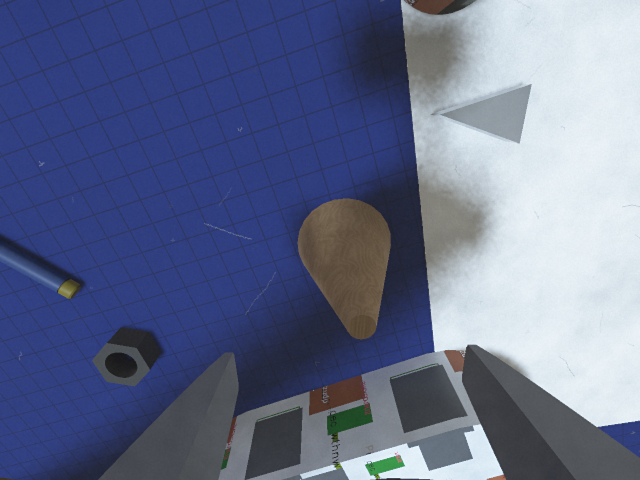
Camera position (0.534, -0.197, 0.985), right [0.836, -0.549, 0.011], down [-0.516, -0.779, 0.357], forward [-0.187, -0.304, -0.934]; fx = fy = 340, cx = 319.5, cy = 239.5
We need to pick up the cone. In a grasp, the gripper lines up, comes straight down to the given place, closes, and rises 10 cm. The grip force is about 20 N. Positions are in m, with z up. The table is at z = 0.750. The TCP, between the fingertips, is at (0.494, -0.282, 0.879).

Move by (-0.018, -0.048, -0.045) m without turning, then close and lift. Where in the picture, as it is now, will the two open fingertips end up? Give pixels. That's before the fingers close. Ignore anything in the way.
(282, 383) and (439, 378)

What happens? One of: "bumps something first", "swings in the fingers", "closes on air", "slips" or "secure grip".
closes on air

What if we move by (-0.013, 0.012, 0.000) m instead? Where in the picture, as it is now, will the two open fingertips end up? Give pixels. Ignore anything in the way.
(190, 363) and (420, 356)

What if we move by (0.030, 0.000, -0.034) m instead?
(303, 289) and (493, 283)

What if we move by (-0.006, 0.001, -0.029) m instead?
(238, 331) and (426, 325)

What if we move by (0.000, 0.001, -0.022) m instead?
(246, 332) and (443, 325)

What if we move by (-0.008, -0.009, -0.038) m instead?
(251, 335) and (427, 329)

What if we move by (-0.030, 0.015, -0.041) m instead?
(188, 319) and (363, 313)

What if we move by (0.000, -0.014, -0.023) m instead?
(265, 354) and (456, 348)

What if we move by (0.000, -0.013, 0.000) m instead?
(256, 390) and (477, 383)
